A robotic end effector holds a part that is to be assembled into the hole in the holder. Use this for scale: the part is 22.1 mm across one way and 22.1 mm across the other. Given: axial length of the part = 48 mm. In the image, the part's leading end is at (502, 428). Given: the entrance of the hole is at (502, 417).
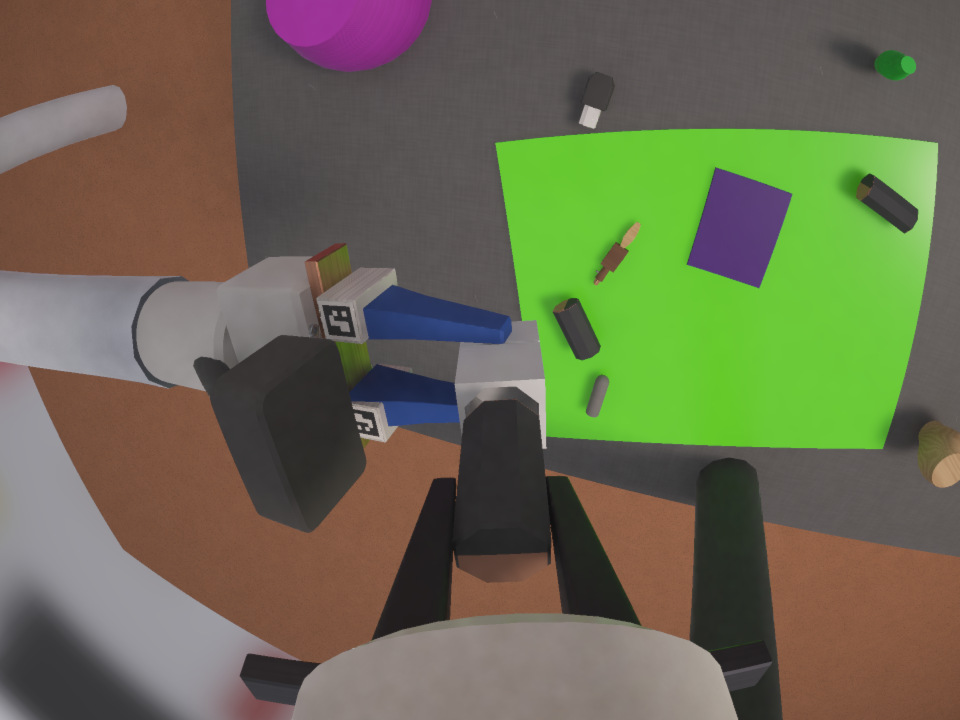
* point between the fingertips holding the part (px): (500, 482)
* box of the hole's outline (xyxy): [464, 386, 539, 446]
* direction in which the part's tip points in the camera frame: [0.03, -0.50, 0.86]
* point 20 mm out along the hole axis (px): (502, 461)
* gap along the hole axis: 6 mm
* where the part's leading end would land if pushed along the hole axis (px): (502, 417)
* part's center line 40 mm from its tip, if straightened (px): (502, 531)
